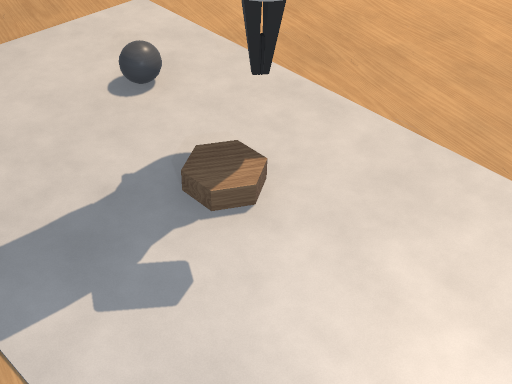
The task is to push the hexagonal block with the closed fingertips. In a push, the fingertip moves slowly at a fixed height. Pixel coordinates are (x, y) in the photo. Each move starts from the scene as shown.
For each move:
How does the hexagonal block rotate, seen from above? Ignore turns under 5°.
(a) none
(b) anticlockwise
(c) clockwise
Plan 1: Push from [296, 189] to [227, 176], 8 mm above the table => a
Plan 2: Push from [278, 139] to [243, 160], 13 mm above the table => a
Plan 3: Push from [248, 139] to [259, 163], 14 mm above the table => c
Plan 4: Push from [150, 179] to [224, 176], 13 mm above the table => b
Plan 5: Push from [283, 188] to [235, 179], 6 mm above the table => a
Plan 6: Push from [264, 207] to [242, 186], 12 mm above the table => a
